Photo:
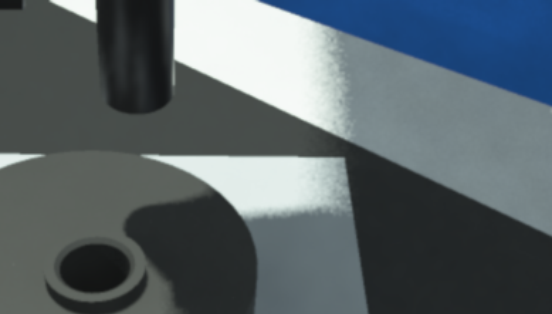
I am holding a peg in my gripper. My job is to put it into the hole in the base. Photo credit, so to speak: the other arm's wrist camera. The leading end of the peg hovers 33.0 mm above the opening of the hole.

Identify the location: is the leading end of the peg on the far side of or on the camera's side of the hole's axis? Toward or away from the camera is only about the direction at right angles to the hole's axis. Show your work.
Tip at (137, 90), hole at (94, 264)
Gap along the axis ≈ 33.0 mm
Pushed straight in, it lands at (141, 202)
Its miss has a component of 59.0 px away from the camera
Scale that way ≈ 2.8 px/mm
Offset = 59.0 / 2.8 = 21.1 mm
Answer: Far side
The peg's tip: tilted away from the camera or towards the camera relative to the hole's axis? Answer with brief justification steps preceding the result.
Tip at (137, 90)
20 mm back along its center line: (135, 13)
If it were straight, that would be at (134, 8)
The difference has a component of 4.0 px towards the camera
At about 2.55 px/mm, that's 4.0 / 2.55 = 1.6 mm
Its upper end leans asin(1.6 / 20) = 5° that way, so its tip points away from the camera
Answer: Away
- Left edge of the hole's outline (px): (58, 266)
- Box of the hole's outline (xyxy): [58, 240, 130, 290]
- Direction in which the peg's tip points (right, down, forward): [-0.02, 0.60, 0.80]
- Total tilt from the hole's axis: 5°
